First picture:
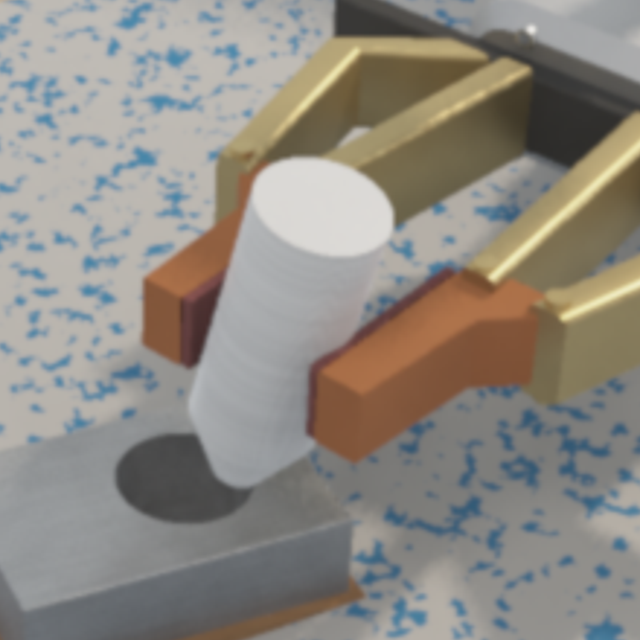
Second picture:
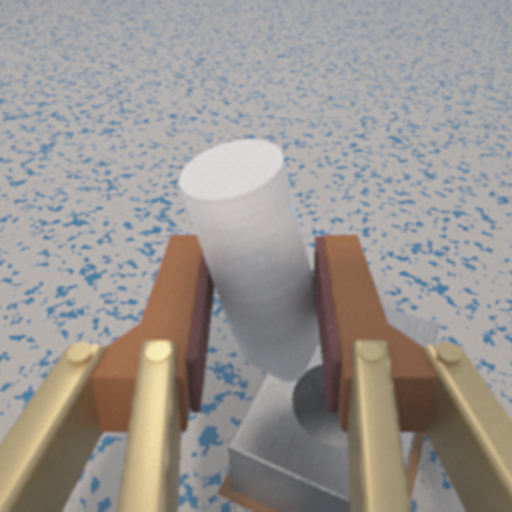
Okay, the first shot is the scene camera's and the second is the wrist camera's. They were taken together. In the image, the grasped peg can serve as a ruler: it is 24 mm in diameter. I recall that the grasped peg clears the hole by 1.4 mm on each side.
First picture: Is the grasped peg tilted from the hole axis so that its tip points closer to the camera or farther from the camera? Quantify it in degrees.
Farther, 7 degrees

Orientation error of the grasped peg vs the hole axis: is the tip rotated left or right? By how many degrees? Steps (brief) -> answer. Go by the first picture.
Tip at x=237, y=467
50 mm back along its center line: x=299, y=275
If it were straight, that would be at x=247, y=246
The difference has a component of 53.2 px right
At about 5.83 px/mm, that's 53.2 / 5.83 = 9.1 mm
Its tail end leans asin(9.1 / 50) = 10° that way, so its tip points left
So: Left, 10 degrees

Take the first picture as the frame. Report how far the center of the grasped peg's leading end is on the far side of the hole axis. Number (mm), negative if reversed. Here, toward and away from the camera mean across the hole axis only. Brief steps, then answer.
The first picture: tip at x=237, y=467, hole at x=184, y=477
The second picture: tip at x=290, y=367, hole at x=339, y=401
Let g be the gap along the axis, d the offset away from the first picture's camera, and s the offset to the right in the first picture
s ≈ 9.8 mm
In the first picture it looks 2.3 mm out along the axis: 0.76 g + 0.65 d - 0.01 s = 2.3
In the second picture it looks 6.5 mm out along the axis: 0.62 g - 0.51 d - 0.6 s = 6.5
Solving: g = 11.7 mm, d = -10.0 mm
So: -10.0
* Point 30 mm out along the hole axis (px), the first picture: x=188, y=353
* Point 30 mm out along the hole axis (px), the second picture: x=345, y=322
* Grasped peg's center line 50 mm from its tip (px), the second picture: x=247, y=224
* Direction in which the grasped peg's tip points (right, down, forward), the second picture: [0.22, 0.87, 0.44]
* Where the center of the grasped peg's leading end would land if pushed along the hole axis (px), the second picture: x=289, y=396
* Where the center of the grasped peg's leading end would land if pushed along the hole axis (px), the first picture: x=234, y=515
